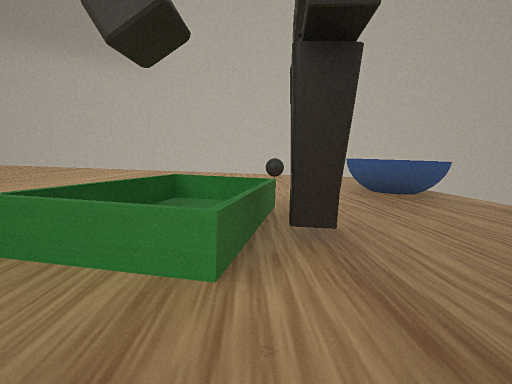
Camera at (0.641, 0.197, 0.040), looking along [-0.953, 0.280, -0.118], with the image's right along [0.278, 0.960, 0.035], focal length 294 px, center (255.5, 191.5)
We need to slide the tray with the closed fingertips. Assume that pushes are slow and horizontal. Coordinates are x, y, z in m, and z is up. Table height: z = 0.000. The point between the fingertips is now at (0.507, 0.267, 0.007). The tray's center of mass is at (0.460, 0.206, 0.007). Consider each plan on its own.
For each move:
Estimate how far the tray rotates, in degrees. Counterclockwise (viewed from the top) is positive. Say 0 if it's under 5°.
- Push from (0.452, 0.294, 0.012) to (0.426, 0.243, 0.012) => 19
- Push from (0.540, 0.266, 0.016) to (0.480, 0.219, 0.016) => 0
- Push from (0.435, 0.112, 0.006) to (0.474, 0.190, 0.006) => 18
